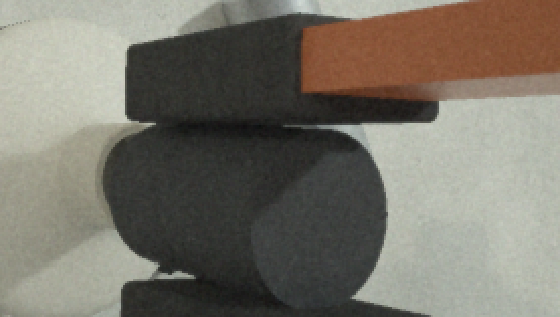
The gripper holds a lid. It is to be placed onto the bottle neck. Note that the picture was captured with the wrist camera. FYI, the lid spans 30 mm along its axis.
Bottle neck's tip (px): (141, 178)
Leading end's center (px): (170, 192)
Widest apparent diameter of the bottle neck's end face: 112 px
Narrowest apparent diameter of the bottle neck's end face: 94 px
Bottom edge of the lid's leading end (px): (160, 263)
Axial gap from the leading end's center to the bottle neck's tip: 8.8 mm
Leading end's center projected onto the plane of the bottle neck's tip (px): (137, 187)
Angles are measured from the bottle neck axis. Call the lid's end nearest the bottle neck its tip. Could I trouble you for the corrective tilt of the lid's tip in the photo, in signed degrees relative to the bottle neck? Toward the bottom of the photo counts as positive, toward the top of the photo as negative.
+2°
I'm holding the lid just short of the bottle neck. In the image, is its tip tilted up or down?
Up
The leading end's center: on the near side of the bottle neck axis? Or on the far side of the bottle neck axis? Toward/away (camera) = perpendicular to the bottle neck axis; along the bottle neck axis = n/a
Near side
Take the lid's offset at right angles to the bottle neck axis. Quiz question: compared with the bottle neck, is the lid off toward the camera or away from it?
Toward it
